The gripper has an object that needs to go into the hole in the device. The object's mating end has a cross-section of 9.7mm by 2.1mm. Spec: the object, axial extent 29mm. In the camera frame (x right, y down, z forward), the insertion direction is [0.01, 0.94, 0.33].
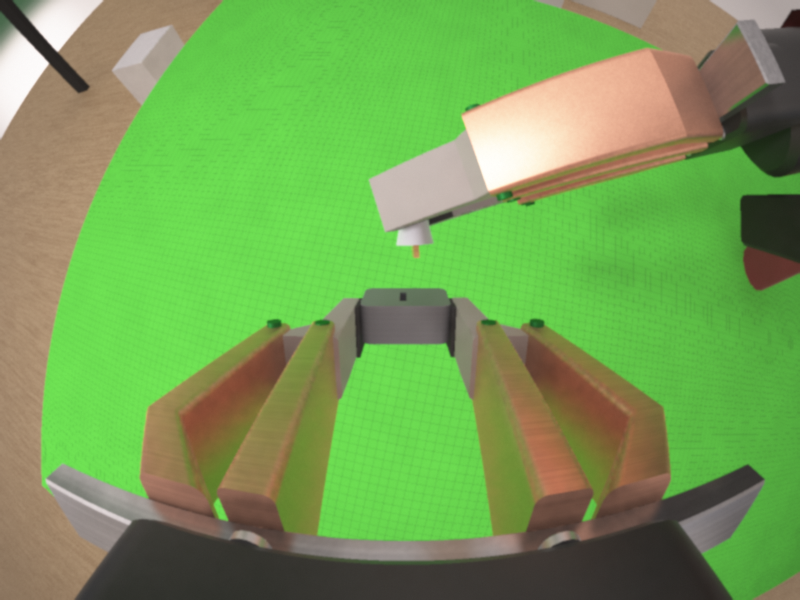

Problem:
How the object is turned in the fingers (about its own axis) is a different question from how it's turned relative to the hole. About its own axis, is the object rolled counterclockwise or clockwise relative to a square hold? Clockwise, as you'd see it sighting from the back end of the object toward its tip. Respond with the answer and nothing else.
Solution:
Counterclockwise
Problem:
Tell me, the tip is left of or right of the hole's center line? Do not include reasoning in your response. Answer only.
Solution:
Right
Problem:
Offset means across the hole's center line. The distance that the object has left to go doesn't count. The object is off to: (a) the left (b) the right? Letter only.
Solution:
b
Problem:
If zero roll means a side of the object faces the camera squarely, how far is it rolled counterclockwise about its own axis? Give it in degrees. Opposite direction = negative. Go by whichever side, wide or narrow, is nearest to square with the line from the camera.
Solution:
+4.9
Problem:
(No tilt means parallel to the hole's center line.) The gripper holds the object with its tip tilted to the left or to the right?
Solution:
The tip is tilted to the right.
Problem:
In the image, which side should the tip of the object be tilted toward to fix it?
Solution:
Left
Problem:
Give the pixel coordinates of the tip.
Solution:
(415, 257)
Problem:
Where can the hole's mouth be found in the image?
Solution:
(403, 296)
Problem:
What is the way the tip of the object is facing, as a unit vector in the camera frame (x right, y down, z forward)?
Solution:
[0.06, 0.98, 0.19]
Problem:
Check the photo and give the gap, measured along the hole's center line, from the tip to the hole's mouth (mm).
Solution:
15.7 mm
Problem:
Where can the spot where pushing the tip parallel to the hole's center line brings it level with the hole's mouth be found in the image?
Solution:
(415, 295)
